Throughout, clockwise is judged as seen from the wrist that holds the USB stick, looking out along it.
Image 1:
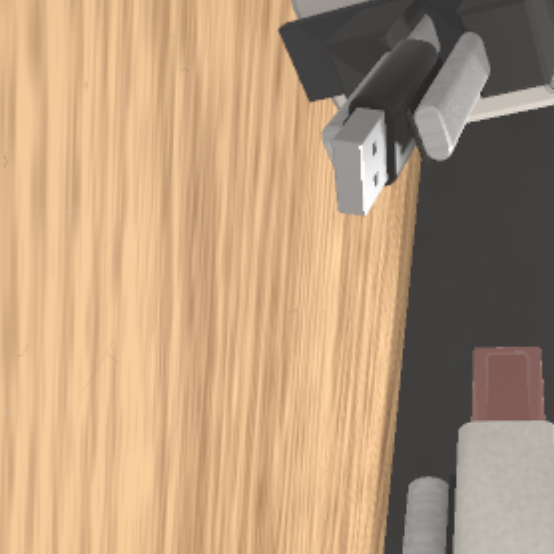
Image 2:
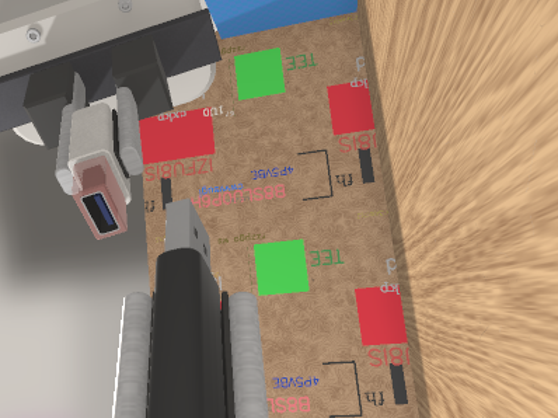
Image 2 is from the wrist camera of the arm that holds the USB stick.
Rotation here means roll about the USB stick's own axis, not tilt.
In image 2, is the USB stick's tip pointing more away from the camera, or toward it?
away

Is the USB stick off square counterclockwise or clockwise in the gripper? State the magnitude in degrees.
counterclockwise, 19.4°

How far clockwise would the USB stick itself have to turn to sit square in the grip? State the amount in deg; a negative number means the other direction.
19.4

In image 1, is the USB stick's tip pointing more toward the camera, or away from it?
toward
